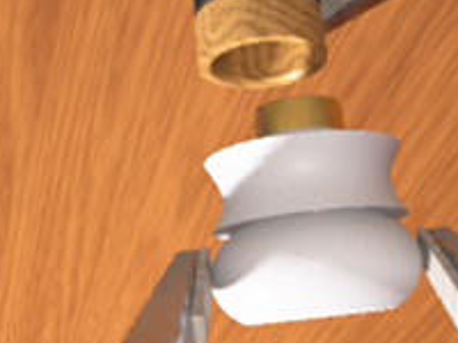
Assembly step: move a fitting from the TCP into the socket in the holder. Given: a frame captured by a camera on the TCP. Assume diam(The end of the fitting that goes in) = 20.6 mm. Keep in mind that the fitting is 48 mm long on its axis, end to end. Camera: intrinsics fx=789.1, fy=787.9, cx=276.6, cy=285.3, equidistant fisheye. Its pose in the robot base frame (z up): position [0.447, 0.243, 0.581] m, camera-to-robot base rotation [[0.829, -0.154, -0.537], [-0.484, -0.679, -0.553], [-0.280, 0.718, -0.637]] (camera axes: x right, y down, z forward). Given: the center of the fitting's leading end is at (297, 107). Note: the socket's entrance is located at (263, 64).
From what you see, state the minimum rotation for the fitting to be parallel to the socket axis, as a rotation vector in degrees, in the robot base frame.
[-4, 1, 1]
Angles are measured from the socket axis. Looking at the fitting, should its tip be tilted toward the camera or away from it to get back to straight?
away
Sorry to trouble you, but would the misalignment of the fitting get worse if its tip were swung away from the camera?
No
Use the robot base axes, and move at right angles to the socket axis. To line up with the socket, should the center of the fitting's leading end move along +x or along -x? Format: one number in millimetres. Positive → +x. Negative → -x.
-6.0
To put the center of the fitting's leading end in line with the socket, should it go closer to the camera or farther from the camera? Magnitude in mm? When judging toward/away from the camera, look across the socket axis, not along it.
0.4 mm farther
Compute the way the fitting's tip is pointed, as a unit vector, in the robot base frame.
[0.03, 0.70, -0.72]
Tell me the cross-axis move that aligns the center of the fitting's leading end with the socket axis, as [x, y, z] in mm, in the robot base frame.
[-6.0, 2.5, 2.1]
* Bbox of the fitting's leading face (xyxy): [255, 94, 339, 119]
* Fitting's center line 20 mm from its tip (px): (307, 191)
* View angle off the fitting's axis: 74°
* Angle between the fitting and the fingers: 64°
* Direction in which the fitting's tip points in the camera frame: [-0.11, -0.99, 0.05]
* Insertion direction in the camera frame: [-0.10, -0.99, 0.13]
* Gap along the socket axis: 12.1 mm
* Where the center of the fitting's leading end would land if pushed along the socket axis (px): (292, 60)
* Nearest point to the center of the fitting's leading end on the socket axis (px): (268, 111)
